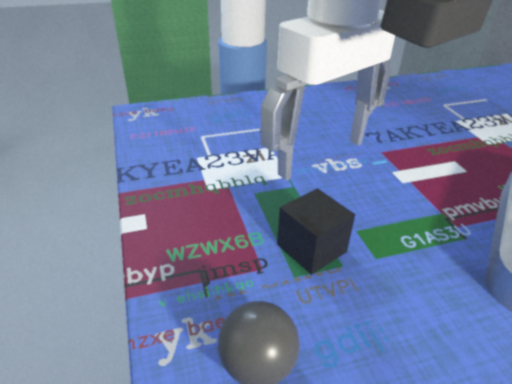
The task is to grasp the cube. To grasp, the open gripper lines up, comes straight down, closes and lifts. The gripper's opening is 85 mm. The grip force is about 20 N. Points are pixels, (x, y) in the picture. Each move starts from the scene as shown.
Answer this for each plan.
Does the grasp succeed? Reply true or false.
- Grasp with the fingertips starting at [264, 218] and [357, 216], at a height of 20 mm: false
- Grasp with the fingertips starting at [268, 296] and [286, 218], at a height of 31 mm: false
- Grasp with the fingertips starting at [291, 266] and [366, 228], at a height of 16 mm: true
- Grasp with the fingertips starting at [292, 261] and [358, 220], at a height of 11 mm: true
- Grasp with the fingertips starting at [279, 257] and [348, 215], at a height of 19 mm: true
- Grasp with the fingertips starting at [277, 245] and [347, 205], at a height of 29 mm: true
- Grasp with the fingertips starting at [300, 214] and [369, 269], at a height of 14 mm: true
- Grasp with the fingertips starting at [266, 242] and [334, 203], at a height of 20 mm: true
